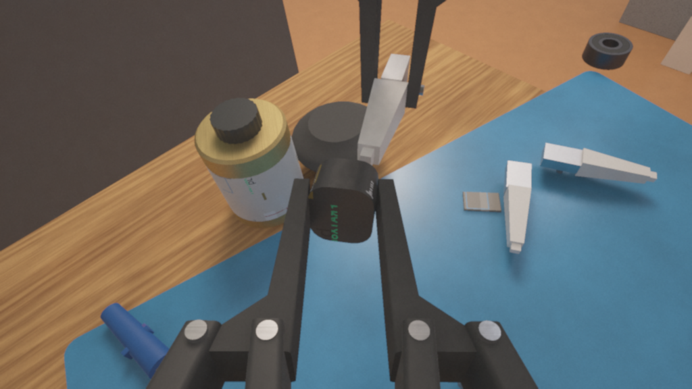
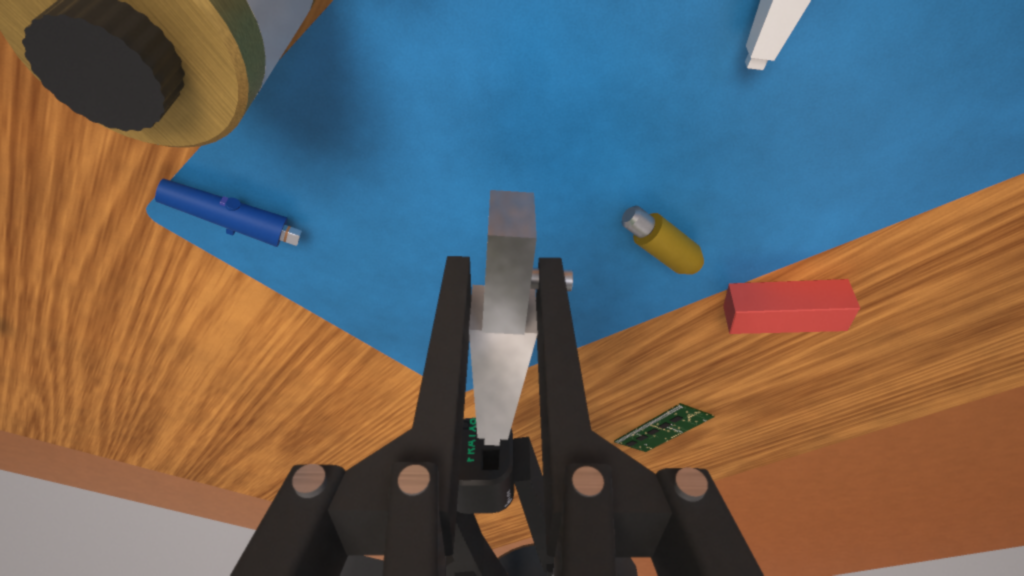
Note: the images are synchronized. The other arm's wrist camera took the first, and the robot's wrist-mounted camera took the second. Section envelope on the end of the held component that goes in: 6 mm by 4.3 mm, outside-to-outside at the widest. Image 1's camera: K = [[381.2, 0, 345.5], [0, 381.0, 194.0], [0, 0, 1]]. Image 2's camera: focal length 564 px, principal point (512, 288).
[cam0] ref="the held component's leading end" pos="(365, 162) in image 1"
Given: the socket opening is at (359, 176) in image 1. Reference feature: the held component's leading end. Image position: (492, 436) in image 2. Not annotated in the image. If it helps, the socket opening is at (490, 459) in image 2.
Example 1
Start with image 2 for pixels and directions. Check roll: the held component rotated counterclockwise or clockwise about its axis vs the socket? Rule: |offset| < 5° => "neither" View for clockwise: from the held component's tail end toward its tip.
neither

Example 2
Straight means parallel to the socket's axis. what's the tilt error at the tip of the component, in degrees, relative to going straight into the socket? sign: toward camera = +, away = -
-3°

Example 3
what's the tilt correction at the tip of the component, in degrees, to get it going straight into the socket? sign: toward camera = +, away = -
+3°

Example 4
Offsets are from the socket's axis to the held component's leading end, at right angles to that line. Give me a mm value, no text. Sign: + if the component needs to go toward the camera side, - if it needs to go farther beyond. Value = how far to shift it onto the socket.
0.8

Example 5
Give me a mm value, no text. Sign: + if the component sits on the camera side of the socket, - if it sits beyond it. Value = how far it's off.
-0.8

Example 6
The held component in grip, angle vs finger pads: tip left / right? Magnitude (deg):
Left, 3°

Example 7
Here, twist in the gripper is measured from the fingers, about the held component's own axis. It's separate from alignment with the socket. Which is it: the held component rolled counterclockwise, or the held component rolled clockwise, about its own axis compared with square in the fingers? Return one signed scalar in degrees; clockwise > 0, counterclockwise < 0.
0

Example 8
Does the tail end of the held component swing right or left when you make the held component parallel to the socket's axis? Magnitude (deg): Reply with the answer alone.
Left, 6°

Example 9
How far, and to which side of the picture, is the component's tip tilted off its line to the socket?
6° to the left

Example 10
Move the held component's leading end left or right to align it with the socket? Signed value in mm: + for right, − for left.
-1.1

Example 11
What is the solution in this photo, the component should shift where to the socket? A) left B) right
A
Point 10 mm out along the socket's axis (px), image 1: (362, 159)
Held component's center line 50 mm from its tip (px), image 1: (389, 95)
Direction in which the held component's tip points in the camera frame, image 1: [-0.26, 0.67, -0.70]
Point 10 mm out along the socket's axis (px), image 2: (488, 438)
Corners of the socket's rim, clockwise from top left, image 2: (482, 449), (499, 449), (498, 469), (481, 469)
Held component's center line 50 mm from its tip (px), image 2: (503, 307)
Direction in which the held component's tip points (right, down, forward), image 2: [-0.08, 0.76, 0.64]
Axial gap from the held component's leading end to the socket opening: 9.7 mm
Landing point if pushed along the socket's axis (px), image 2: (493, 456)
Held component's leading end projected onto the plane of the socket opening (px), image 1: (361, 179)

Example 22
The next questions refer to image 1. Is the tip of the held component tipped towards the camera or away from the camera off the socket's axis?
Away

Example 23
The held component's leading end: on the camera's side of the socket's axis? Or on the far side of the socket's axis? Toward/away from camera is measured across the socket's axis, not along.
Far side

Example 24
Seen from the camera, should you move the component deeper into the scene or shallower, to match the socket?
Shallower
